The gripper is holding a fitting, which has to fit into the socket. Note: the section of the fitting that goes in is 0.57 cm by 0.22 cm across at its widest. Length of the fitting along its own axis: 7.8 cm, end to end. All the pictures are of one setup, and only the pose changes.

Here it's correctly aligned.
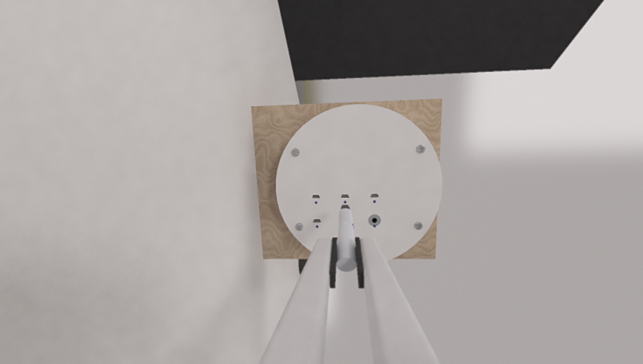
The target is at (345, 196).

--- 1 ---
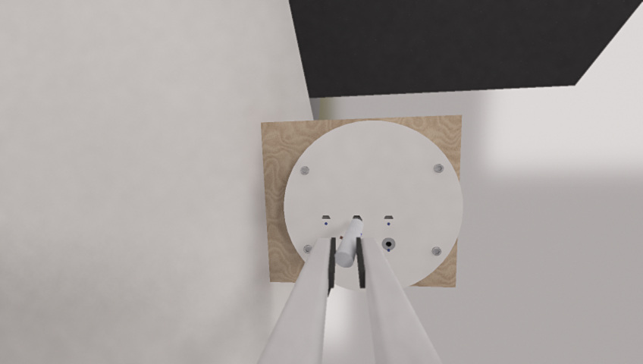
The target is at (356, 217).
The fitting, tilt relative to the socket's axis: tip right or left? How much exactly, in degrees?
4° right
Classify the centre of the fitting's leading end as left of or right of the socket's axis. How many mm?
1 mm right
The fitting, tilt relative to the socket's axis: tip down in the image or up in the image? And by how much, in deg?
4° down
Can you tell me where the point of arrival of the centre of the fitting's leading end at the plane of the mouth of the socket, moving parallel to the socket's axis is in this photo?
(358, 214)

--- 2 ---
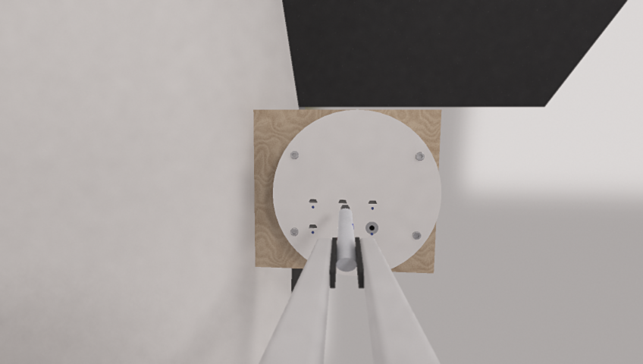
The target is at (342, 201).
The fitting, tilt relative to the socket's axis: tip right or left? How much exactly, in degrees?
0°
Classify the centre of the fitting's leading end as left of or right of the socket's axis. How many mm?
2 mm right
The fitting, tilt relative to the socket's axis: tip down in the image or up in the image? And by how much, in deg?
6° up
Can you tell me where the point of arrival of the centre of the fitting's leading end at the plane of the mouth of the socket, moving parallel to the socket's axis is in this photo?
(344, 200)

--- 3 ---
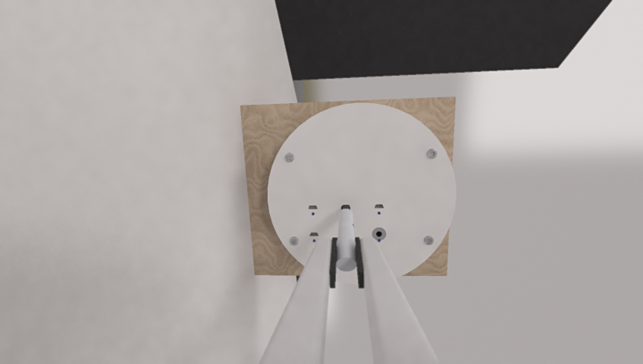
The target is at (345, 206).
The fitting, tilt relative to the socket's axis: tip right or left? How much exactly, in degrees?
0°
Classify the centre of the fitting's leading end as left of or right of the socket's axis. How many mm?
0 mm
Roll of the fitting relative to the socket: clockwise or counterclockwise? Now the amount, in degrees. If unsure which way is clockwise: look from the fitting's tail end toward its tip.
0°
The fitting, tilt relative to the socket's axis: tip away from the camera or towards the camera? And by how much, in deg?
0°
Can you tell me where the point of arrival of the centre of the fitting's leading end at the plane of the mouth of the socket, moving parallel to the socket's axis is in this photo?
(345, 206)

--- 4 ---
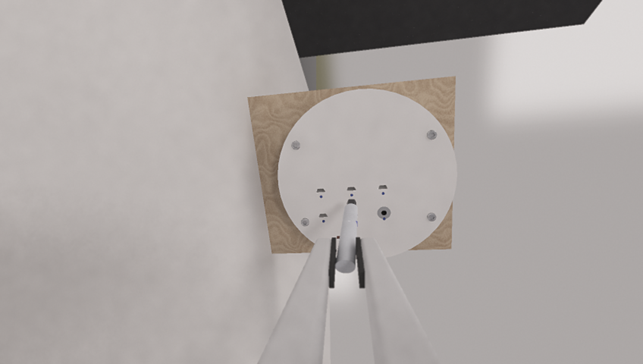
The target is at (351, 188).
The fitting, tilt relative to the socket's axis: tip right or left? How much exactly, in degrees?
1° right
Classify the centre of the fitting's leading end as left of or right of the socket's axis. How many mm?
1 mm right
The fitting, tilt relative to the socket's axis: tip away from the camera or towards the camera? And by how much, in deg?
1° away
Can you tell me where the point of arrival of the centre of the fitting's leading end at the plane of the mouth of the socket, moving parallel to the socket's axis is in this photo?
(352, 193)

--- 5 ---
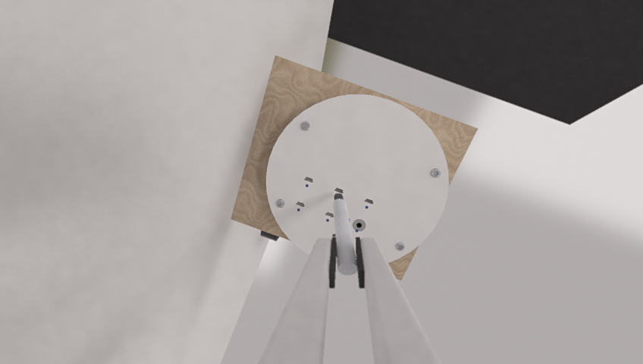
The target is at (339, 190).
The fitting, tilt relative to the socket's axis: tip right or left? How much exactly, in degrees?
5° left
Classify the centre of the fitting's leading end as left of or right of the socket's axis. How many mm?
0 mm
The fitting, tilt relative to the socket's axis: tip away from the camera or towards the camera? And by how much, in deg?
1° towards
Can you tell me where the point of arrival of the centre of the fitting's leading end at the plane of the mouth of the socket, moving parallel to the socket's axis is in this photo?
(339, 190)

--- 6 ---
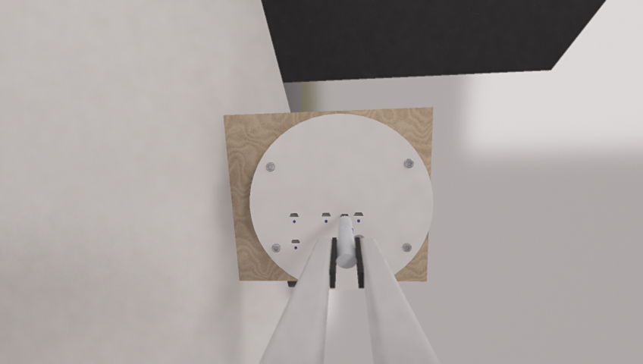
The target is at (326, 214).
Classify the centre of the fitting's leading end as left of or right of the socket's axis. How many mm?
12 mm right
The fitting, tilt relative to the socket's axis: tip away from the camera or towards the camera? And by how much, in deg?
5° away
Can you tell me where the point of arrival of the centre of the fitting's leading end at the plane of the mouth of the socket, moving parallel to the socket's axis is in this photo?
(344, 214)

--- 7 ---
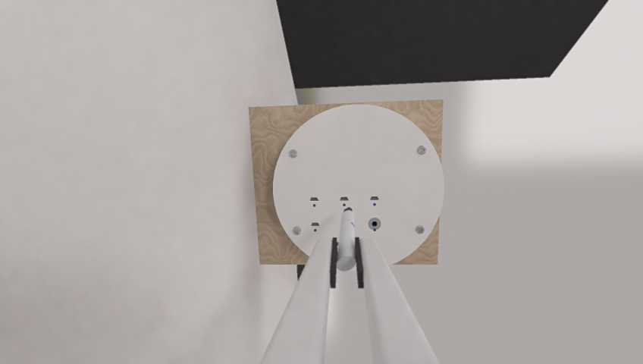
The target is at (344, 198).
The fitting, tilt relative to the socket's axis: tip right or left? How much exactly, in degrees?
1° right
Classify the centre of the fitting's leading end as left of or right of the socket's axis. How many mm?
2 mm right
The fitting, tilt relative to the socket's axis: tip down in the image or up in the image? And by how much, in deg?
0°
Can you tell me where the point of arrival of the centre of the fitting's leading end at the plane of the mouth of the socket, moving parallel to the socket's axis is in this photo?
(347, 202)
